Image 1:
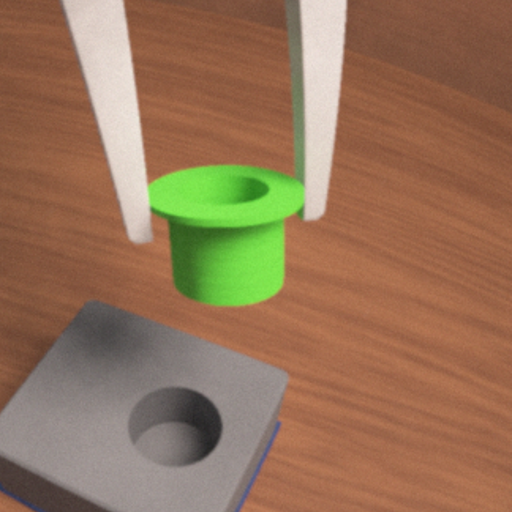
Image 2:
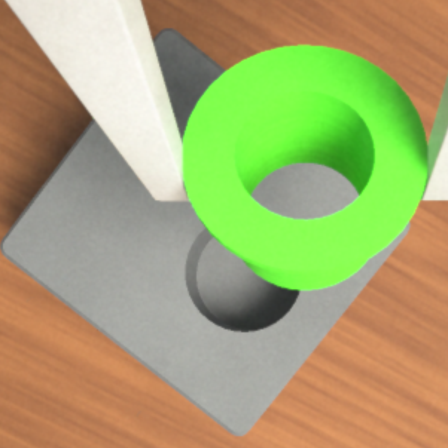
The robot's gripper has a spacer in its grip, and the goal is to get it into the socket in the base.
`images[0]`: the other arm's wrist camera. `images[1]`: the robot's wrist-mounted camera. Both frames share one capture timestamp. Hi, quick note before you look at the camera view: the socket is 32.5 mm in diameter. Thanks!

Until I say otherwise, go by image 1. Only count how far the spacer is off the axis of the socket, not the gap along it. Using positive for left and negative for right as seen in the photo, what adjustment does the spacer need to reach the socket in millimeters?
+13 mm
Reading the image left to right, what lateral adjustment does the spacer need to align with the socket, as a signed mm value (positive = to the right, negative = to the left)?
-13 mm
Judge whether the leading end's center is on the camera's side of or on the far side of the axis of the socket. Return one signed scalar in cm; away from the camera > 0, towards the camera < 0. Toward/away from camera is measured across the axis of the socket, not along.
+1.3
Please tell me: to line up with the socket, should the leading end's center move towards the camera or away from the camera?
Towards
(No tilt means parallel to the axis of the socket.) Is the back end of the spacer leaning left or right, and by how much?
Left, 5.1°
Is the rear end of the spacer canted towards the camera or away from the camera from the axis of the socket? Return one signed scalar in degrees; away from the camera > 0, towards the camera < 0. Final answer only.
+16.4
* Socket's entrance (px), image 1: (175, 425)
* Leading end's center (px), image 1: (228, 277)
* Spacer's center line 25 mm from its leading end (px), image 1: (224, 193)
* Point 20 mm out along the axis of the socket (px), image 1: (176, 391)
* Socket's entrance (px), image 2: (243, 273)
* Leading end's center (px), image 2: (304, 217)
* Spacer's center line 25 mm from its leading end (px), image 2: (304, 158)
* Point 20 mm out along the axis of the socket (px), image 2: (238, 269)
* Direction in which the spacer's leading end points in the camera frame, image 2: [0.01, 0.22, 0.98]
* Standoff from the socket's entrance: 5.8 cm
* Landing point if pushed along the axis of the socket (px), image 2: (304, 240)
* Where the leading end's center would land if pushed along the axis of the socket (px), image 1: (215, 396)
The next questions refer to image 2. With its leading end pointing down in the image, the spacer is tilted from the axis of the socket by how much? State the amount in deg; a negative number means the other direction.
+17.1
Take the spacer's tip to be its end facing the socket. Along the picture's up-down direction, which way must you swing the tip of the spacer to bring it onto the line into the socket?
Upward
